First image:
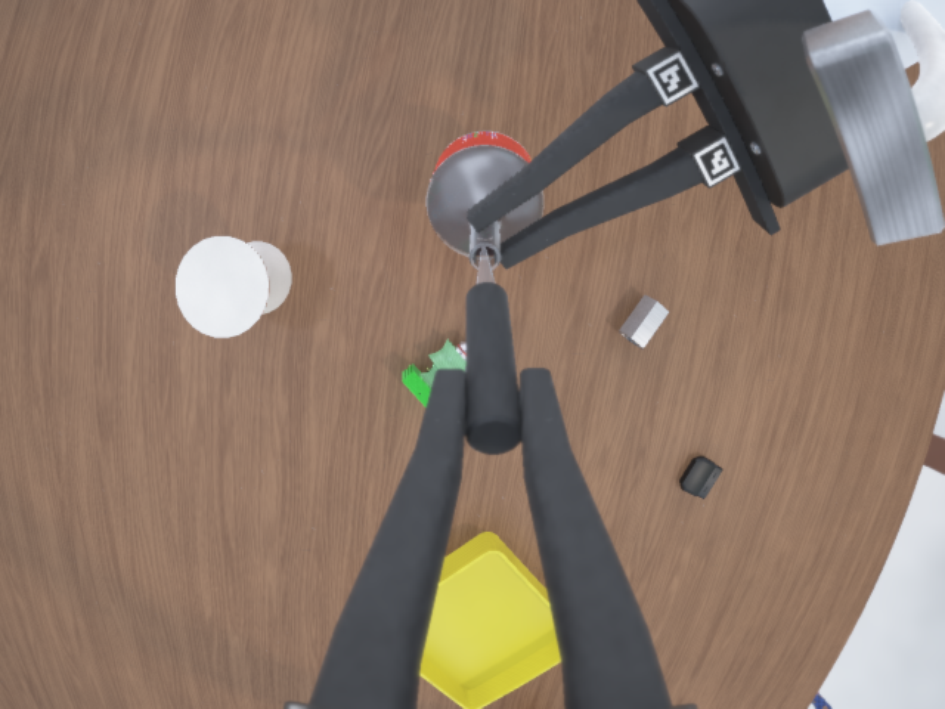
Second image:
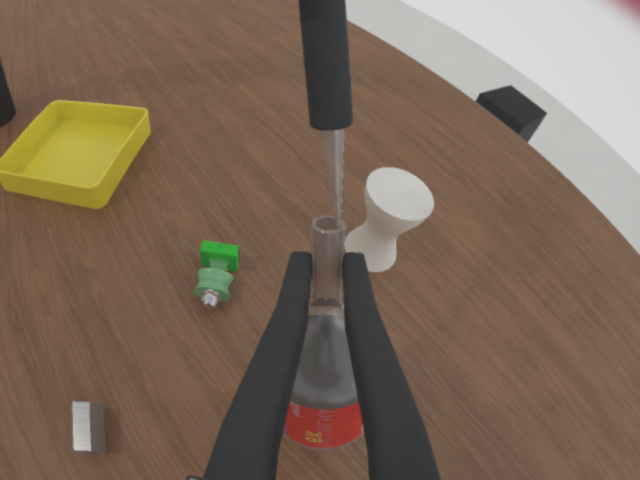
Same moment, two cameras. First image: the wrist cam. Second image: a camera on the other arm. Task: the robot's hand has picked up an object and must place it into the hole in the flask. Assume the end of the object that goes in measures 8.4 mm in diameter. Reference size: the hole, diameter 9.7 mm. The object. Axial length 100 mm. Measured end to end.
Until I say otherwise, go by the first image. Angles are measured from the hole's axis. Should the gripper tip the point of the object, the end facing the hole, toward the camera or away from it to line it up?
Away from it
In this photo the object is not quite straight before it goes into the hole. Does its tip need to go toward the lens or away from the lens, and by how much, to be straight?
Away from the lens, 5.1°
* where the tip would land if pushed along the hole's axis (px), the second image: (338, 226)
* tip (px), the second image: (338, 225)
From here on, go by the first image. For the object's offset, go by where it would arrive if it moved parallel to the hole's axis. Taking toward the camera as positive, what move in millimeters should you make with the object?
-4.1 mm
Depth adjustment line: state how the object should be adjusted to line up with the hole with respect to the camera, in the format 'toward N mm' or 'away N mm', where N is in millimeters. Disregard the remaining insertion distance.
away 4.1 mm
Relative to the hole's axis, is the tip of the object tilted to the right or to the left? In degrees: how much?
left, 1.8 degrees
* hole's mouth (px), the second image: (328, 223)
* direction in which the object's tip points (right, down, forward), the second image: [0.08, 0.85, 0.52]
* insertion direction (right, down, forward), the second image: [-0.01, 0.84, 0.54]
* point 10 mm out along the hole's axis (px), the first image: (484, 268)
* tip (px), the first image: (483, 248)
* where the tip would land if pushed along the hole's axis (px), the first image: (483, 248)
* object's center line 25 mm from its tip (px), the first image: (485, 280)
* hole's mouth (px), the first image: (485, 257)
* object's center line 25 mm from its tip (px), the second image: (334, 160)
